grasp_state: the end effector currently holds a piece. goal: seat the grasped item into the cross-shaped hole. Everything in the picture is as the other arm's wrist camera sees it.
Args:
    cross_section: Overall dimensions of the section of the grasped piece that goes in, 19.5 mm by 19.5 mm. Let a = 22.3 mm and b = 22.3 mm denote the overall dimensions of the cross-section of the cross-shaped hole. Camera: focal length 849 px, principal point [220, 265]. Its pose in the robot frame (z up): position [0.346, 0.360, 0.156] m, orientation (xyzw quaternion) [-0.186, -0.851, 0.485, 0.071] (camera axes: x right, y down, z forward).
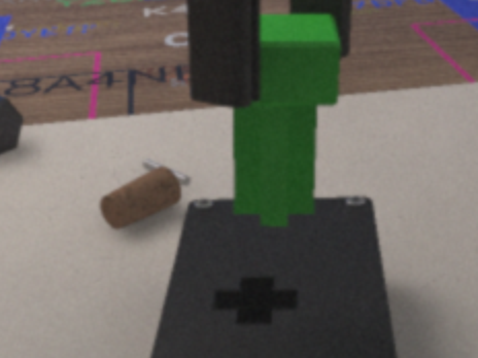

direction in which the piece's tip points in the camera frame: [0.02, 0.88, 0.48]
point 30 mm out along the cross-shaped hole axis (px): [251, 199]
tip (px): [274, 208]
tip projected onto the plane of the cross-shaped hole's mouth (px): [276, 301]
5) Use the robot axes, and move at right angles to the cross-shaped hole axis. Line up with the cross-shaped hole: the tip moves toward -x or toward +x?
+x
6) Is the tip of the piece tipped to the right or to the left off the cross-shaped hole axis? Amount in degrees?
2° left
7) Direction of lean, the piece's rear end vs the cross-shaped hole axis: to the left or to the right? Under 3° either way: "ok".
ok
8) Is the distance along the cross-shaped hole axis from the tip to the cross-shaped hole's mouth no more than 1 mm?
no
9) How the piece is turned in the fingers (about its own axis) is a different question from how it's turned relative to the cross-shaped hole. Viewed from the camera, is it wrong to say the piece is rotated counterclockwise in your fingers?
No
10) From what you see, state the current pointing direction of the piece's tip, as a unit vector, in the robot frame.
[0.05, 0.03, -1.00]
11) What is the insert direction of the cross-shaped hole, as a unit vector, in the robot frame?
[0.00, 0.00, -1.00]
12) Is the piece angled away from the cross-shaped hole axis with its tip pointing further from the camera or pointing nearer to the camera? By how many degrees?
3° nearer
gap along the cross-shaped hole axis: 27.8 mm
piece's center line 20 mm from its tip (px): [274, 132]
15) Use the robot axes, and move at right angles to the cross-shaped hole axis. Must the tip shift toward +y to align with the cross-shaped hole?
no
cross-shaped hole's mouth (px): [255, 299]
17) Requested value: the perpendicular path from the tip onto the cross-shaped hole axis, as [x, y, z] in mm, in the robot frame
[4.6, -3.6, 0.0]
